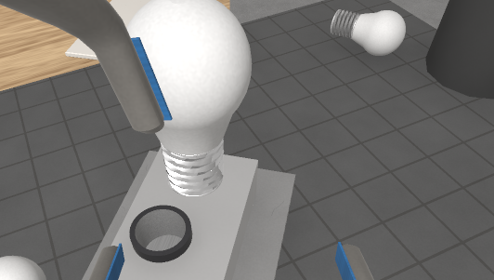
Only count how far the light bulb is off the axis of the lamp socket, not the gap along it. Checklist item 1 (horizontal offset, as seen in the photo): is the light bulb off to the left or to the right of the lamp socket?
Right
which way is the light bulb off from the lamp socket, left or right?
right
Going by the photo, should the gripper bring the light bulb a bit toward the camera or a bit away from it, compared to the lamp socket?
A bit away from the camera, 6 mm.
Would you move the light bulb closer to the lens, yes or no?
No
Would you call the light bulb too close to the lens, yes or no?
Yes
